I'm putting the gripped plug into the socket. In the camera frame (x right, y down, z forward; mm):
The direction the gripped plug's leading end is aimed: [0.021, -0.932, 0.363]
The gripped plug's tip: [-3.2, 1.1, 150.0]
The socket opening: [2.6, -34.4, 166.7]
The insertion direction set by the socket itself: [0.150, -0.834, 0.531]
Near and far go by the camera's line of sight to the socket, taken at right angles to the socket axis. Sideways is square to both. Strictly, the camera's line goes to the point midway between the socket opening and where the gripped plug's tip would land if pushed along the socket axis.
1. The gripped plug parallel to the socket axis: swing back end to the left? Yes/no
Yes

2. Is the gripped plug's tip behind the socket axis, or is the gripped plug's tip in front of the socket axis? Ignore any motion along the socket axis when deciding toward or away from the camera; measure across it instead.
Behind

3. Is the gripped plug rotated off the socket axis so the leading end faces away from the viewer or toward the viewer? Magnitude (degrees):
10° toward
